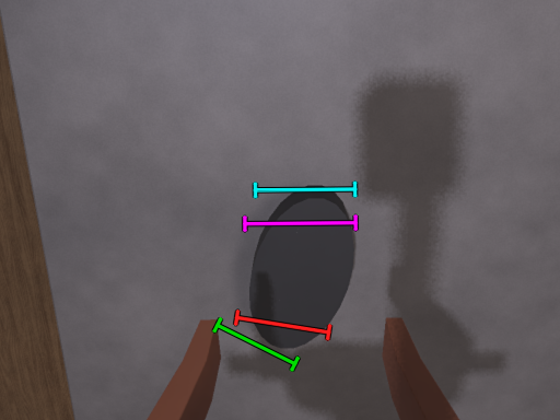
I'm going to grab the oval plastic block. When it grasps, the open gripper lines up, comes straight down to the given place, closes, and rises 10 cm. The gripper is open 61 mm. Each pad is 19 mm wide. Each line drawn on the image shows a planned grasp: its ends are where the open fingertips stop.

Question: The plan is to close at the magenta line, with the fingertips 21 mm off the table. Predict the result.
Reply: The fingers miss it, and close on air.
